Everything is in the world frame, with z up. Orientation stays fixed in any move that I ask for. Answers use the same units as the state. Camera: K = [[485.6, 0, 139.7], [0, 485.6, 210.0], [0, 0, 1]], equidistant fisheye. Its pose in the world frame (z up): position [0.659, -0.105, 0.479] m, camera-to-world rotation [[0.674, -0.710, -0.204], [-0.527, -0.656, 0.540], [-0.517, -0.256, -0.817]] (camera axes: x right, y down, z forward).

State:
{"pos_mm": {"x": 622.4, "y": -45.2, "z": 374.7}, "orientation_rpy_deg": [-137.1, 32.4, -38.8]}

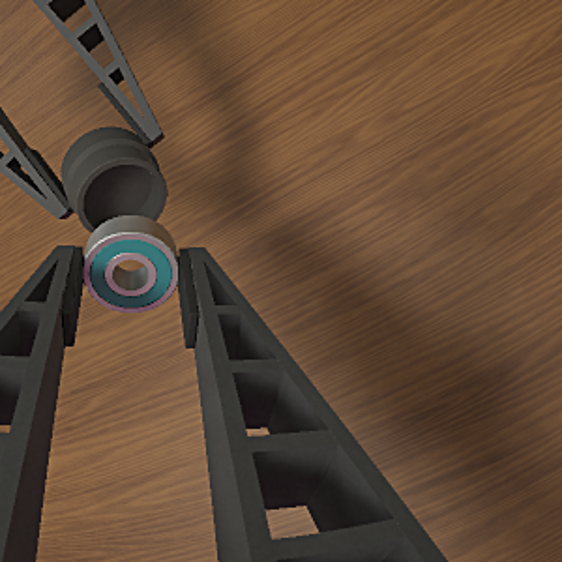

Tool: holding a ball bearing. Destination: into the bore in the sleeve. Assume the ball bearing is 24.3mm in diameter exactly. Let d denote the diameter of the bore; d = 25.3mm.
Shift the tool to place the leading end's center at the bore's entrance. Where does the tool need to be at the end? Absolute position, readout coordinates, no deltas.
{"x": 626.3, "y": -21.3, "z": 361.2}
